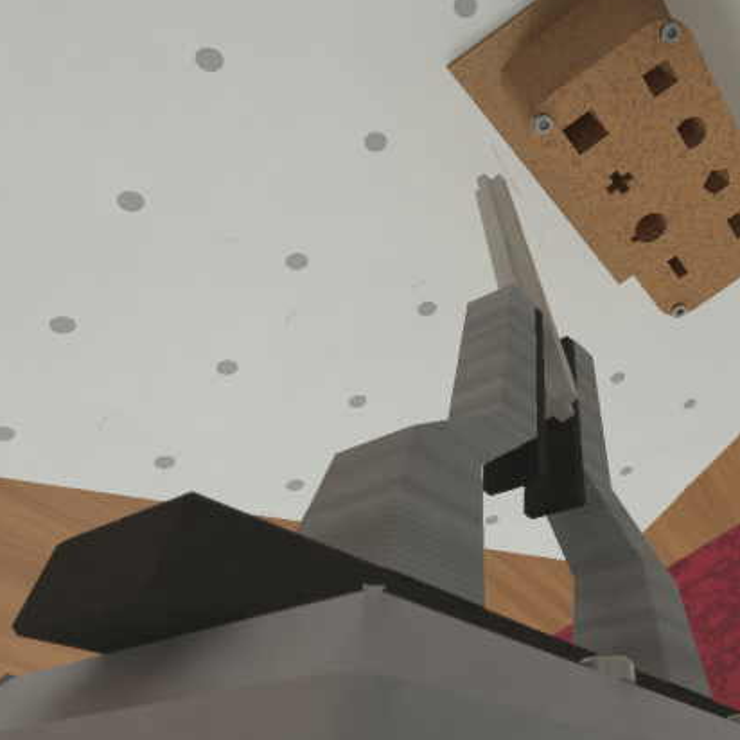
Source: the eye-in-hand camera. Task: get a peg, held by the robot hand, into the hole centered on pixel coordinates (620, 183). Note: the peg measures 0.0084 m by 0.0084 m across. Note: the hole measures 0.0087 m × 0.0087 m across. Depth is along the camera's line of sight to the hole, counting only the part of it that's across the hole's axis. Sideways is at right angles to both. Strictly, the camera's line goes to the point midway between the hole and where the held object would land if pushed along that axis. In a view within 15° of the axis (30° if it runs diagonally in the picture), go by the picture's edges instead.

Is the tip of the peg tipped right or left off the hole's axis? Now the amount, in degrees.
3° right
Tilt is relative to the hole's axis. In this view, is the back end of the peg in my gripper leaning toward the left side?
Yes
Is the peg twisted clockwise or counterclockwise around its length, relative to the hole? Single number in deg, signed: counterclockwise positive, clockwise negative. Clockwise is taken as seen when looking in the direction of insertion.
3
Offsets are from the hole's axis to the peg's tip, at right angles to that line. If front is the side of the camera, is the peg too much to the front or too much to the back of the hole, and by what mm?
Too much to the front, 31 mm.
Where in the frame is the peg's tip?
(490, 185)
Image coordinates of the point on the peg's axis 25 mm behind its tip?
(506, 243)
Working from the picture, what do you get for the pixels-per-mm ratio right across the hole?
3.2
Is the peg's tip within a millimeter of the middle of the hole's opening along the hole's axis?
No
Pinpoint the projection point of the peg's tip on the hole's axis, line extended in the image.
(634, 200)
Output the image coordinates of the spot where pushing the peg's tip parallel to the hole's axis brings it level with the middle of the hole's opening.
(482, 167)
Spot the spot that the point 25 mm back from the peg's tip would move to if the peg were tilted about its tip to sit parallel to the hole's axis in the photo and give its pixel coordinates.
(512, 240)
